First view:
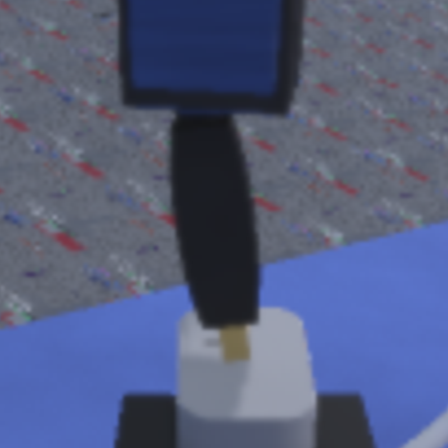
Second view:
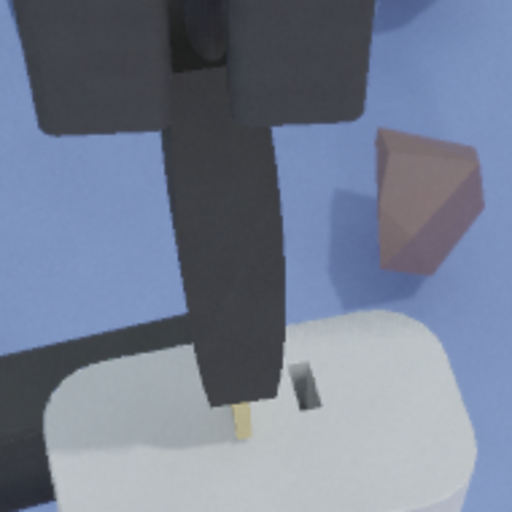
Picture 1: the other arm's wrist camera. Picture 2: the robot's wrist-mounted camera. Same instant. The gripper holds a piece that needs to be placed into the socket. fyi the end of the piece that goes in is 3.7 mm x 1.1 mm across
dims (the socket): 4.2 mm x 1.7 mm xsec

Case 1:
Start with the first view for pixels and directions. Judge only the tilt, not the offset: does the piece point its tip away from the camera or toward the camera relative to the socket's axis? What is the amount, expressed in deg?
1.0° away
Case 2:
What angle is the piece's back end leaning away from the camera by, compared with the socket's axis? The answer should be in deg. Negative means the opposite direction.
-1.0
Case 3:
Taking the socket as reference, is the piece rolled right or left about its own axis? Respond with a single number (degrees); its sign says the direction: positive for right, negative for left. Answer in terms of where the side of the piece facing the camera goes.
-4.2
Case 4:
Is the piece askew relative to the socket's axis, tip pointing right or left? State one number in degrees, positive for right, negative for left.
+9.0
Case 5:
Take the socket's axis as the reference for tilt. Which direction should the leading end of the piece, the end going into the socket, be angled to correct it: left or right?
left
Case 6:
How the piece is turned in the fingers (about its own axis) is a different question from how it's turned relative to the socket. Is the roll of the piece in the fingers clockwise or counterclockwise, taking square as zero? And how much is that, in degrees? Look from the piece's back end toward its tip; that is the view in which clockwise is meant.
5.3° counterclockwise
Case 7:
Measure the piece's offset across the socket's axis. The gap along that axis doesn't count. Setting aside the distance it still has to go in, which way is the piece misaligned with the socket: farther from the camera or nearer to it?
Nearer
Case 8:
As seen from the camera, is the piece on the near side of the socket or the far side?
near
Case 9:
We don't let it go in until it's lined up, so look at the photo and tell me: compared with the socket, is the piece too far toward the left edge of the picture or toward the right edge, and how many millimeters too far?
Toward the right edge, 2.4 mm
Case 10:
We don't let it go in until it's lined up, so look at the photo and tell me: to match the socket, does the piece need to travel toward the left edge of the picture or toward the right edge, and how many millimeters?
Toward the left edge, 2.4 mm
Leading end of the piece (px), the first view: [237, 358]
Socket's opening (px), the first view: [219, 342]
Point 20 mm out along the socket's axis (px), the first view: [222, 203]
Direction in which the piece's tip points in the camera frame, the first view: [0.16, 0.82, 0.54]
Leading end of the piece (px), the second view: [240, 420]
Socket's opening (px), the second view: [304, 385]
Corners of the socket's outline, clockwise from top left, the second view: [286, 364], [308, 360], [322, 406], [300, 410]
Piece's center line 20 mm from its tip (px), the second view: [222, 208]
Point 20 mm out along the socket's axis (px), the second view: [314, 206]
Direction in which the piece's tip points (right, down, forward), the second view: [0.06, 0.57, 0.82]
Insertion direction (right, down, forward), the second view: [0.01, 0.44, 0.90]
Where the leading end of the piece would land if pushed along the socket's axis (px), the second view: [241, 423]
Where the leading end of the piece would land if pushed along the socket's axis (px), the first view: [237, 361]
